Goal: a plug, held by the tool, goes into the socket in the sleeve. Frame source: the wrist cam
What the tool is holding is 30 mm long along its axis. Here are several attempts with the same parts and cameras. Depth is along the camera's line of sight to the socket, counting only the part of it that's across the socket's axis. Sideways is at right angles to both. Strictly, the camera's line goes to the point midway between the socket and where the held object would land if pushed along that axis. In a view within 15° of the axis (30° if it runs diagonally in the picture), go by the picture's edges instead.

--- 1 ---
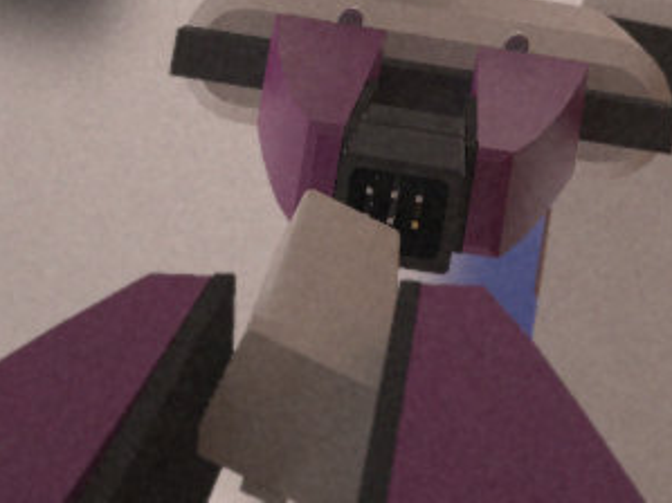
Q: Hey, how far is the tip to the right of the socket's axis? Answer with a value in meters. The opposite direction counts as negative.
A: -0.005

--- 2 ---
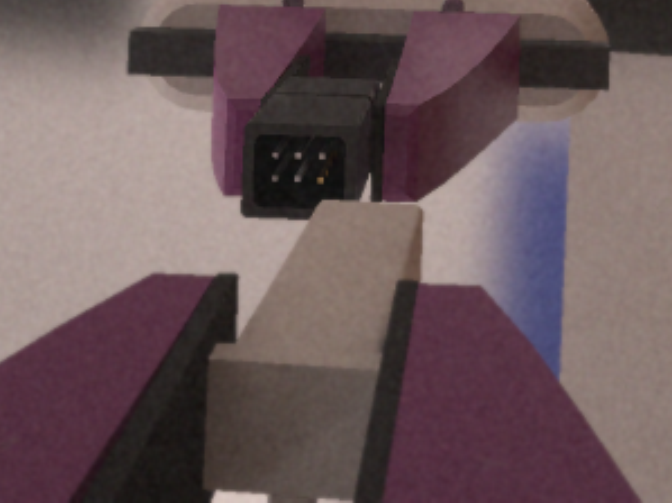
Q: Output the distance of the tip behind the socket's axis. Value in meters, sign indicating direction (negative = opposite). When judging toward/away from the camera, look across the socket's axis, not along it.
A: -0.005
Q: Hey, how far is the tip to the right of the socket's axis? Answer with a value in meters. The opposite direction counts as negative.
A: 0.011

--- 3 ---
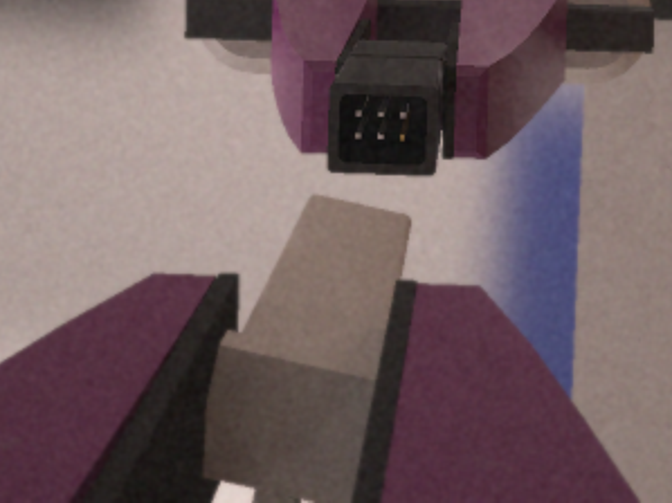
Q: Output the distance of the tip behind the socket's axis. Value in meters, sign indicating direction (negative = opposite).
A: 0.003

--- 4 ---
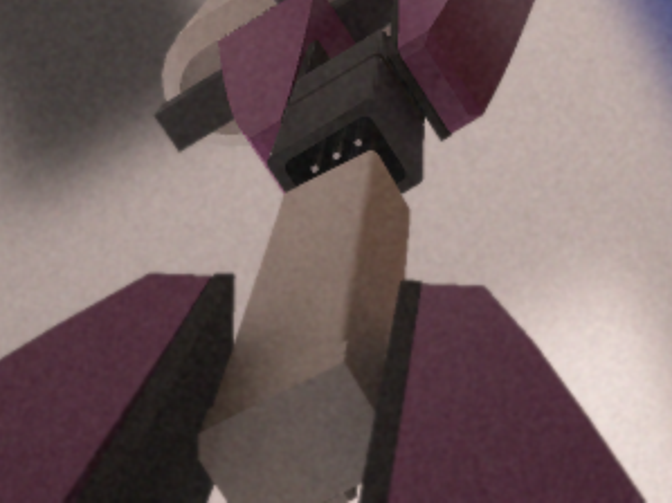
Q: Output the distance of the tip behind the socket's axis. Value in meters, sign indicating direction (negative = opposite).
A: -0.002
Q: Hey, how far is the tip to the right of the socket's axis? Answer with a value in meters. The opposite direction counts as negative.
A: 0.001

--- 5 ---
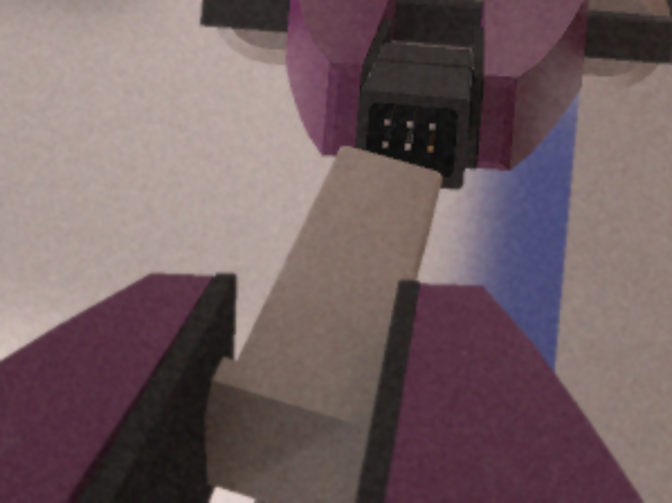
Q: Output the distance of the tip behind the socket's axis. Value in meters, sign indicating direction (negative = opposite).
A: -0.004
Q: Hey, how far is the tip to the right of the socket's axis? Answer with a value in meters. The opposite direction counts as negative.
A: -0.002

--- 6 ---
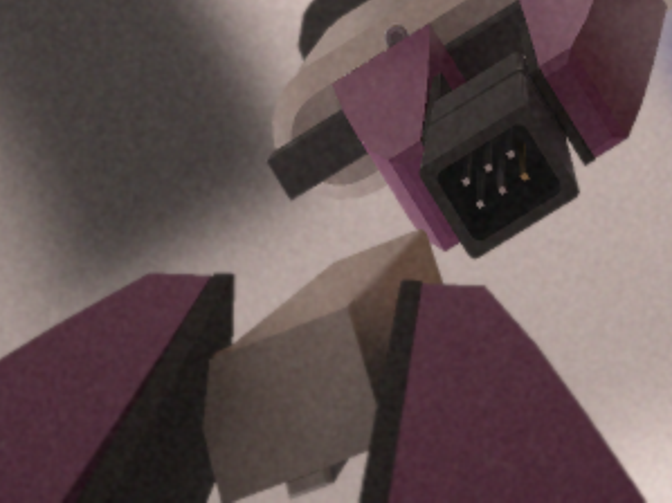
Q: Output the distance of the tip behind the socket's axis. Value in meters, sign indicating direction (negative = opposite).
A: 0.009
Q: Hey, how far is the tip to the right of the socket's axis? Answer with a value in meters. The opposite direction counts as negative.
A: -0.011

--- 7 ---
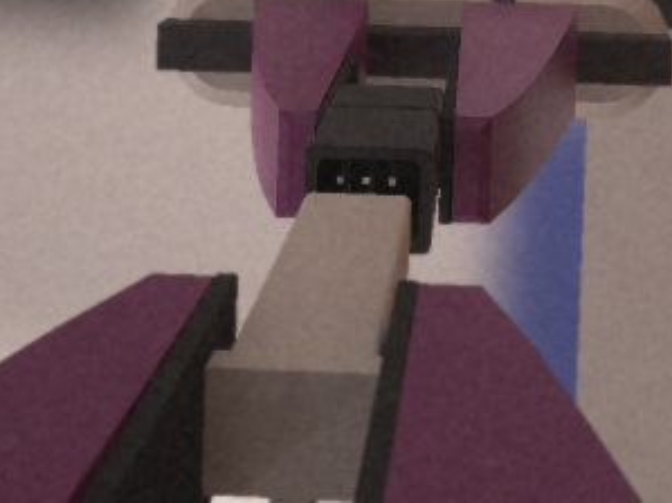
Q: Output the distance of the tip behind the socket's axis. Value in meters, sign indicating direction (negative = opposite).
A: 0.000
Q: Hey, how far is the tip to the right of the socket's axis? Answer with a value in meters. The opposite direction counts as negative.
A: 0.000

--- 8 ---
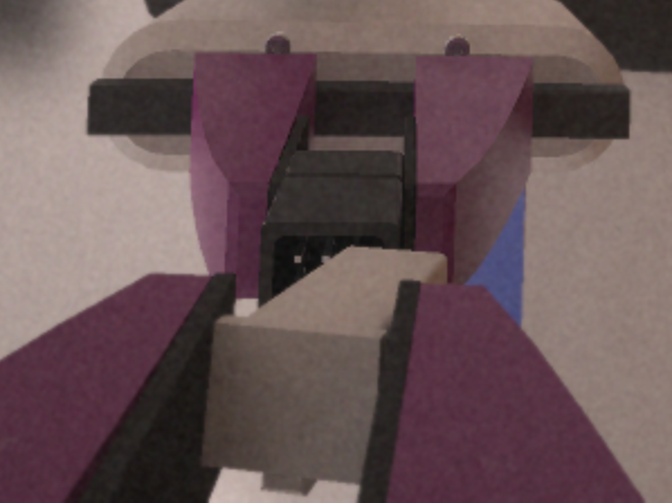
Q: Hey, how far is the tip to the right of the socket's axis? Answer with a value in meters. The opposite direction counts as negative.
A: 0.007
